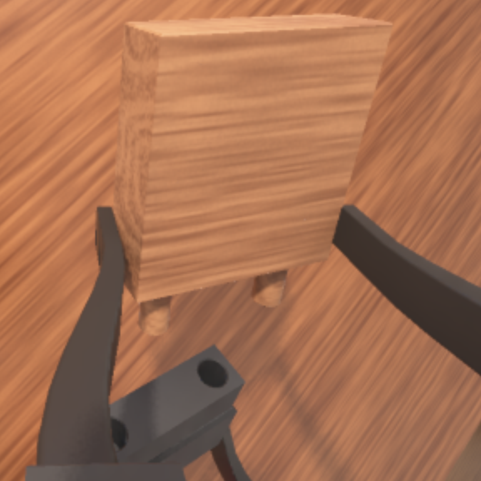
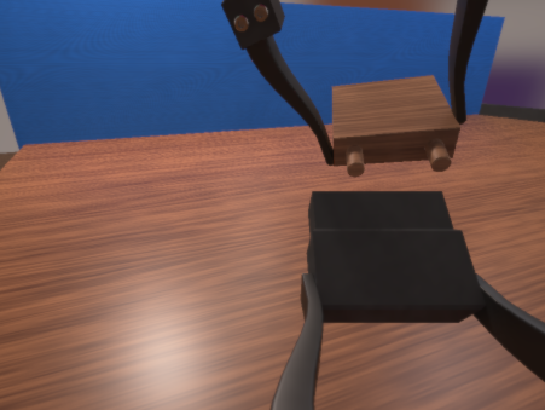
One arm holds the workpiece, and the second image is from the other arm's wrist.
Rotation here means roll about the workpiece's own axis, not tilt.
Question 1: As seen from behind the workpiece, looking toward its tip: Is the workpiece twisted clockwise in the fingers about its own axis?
no
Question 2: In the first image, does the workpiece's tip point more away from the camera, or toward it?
away
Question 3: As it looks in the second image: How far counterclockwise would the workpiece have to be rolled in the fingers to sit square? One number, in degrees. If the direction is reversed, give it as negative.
16
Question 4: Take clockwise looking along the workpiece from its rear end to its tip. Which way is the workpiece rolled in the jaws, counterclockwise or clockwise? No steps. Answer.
counterclockwise
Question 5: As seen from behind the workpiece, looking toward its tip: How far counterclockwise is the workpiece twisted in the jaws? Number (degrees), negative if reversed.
16
